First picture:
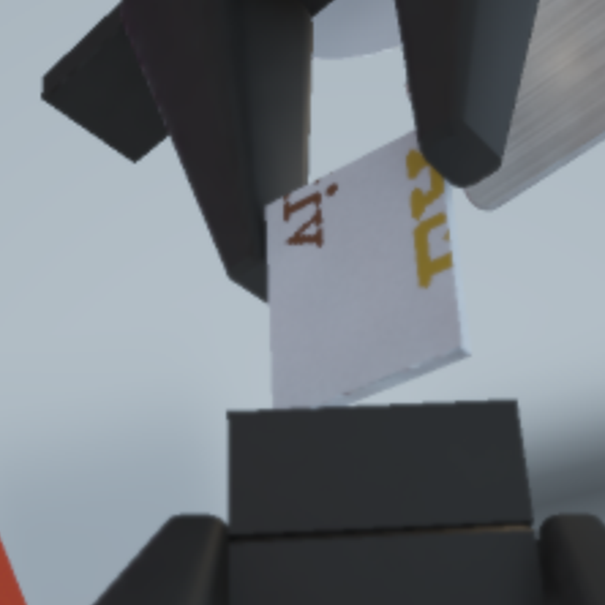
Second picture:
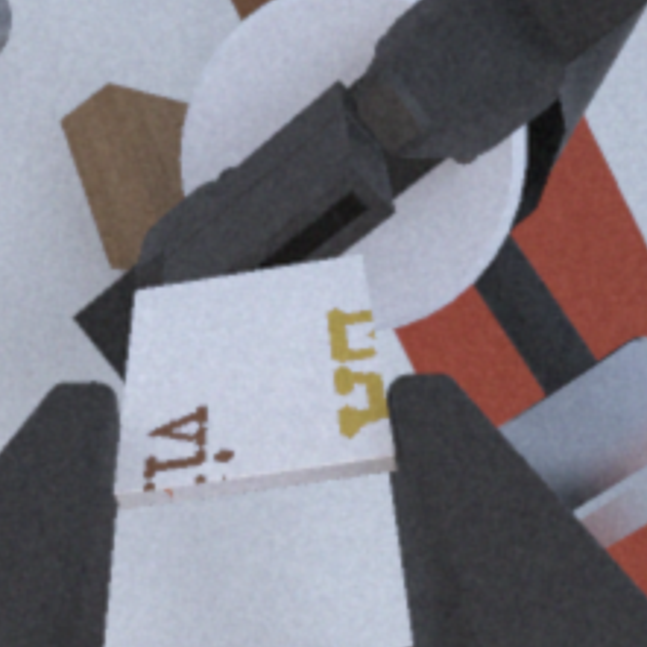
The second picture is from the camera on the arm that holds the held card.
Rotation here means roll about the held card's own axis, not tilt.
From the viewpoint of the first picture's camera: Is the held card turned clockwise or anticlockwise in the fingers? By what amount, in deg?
Clockwise, 9.0°
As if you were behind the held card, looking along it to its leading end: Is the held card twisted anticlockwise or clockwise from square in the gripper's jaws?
Anticlockwise
